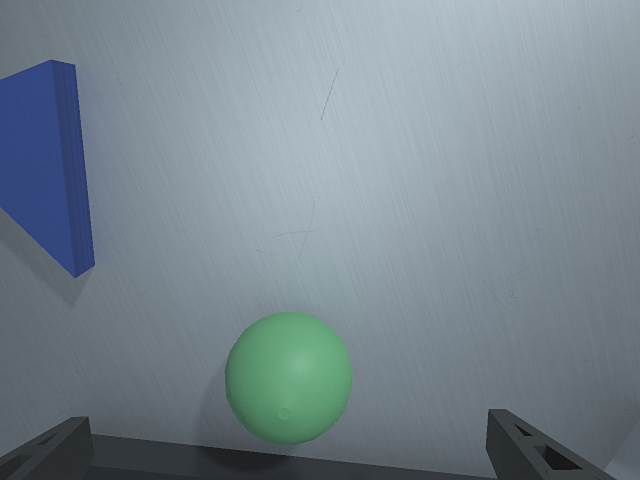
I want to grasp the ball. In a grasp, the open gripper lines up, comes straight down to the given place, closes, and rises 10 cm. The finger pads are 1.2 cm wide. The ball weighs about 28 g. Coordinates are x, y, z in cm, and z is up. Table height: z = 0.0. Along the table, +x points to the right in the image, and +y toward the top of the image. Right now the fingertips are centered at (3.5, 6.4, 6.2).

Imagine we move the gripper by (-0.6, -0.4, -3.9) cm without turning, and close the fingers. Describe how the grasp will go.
It's held firmly, and lifts cleanly.

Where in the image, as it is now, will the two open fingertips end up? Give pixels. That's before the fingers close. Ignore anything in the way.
(128, 373) and (432, 367)
